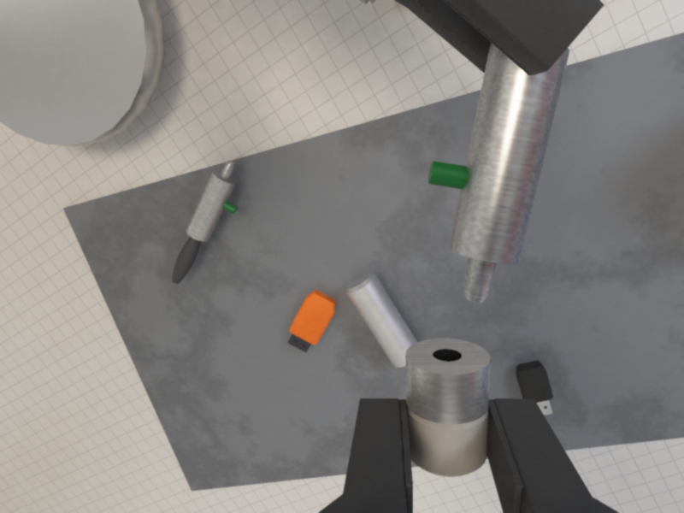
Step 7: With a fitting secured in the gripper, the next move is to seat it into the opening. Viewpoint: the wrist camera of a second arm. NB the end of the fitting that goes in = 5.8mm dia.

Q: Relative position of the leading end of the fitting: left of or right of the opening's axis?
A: Right

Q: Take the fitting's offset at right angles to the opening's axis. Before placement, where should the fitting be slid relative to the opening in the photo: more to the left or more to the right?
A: It should be slid more to the left.

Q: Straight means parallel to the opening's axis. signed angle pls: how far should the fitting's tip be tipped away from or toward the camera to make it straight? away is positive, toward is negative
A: +4.6°
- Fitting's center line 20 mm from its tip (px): [494, 206]
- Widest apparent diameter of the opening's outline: 29 px
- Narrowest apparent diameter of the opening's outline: 12 px

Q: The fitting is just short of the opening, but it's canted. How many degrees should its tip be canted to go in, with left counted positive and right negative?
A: -10.4°

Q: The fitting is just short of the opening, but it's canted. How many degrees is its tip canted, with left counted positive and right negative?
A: +10.4°
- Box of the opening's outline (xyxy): [432, 348, 461, 361]
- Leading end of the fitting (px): [473, 299]
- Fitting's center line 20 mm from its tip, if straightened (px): [476, 206]
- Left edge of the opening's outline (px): [432, 354]
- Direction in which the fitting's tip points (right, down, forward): [-0.15, 0.96, 0.21]
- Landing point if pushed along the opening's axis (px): [472, 346]
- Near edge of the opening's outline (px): [446, 361]

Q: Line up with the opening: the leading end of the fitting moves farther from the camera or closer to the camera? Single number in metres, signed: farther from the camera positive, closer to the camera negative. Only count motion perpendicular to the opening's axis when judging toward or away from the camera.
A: -0.0053

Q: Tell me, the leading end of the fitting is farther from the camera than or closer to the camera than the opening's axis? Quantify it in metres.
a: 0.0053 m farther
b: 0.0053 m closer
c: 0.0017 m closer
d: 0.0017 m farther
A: a
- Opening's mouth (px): [447, 355]
